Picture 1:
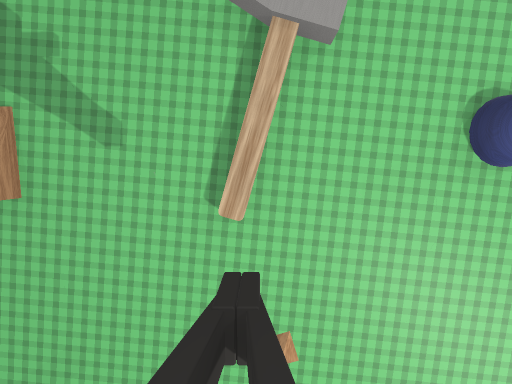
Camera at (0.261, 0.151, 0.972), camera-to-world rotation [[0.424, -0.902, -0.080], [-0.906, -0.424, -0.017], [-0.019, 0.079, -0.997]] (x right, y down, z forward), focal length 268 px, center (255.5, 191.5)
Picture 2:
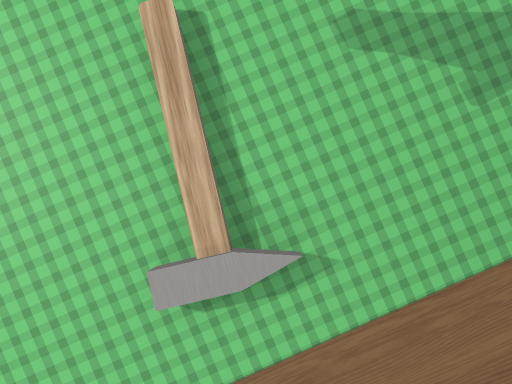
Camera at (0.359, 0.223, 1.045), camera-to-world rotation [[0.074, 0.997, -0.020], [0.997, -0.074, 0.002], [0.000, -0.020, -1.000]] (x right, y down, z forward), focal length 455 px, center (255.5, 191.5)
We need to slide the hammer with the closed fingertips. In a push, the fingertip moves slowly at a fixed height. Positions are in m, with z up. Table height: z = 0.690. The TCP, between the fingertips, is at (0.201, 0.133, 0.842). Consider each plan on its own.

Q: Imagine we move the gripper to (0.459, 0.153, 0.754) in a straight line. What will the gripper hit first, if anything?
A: Nothing

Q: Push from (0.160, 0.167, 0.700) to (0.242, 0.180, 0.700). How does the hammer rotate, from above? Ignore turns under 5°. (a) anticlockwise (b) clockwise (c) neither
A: c

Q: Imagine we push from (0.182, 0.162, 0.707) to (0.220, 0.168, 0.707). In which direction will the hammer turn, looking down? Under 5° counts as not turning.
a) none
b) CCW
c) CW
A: a
